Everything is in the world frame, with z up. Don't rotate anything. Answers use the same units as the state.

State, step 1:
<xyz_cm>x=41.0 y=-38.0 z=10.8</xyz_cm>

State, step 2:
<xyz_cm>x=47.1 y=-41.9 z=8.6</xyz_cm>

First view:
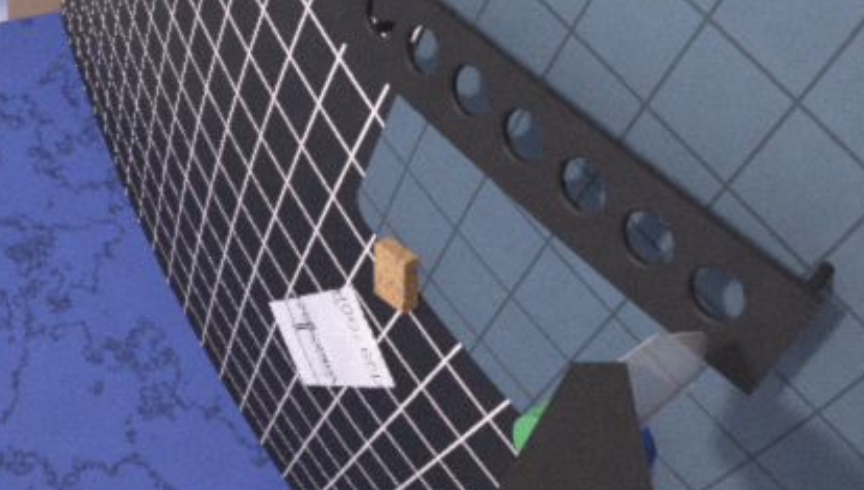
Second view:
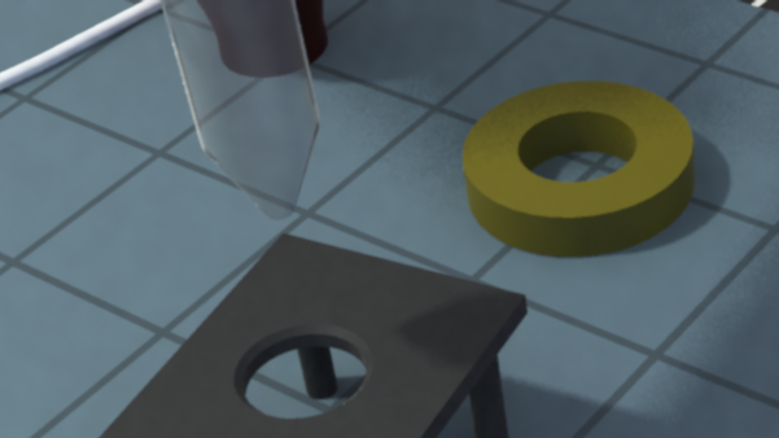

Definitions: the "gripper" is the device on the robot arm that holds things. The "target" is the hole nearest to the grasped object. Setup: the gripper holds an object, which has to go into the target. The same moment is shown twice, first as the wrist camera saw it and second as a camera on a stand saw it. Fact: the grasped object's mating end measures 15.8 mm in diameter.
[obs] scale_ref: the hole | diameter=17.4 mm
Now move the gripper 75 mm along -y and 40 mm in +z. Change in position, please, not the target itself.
x=0.0 y=-7.5 z=4.0

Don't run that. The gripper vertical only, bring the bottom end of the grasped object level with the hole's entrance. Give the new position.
x=47.1 y=-41.9 z=6.4
